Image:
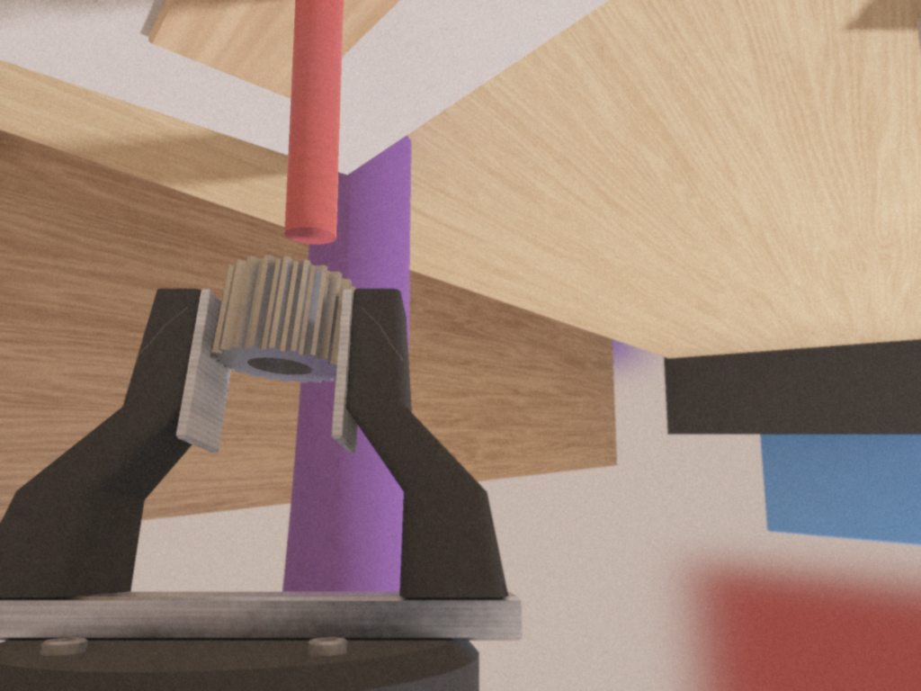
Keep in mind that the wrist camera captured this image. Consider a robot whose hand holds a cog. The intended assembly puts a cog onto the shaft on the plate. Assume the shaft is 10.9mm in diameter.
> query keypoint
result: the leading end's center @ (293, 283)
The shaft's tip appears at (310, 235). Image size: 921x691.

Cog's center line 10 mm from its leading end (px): (285, 330)
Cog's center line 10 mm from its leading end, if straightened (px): (291, 332)
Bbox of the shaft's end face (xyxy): [284, 227, 335, 244]
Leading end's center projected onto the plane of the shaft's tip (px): (295, 223)
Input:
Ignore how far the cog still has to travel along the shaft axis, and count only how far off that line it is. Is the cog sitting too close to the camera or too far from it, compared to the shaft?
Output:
Too close
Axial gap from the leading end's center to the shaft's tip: 12.6 mm
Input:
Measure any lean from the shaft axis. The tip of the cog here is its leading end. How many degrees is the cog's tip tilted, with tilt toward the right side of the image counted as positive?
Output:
6°
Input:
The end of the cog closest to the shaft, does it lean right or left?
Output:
It leans right.
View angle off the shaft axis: 71 deg
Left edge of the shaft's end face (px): (284, 233)
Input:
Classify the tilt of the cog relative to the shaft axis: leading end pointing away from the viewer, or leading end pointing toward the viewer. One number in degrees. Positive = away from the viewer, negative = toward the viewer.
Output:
8
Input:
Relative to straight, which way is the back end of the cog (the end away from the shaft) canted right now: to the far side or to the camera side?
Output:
Camera side
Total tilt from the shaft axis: 10 deg
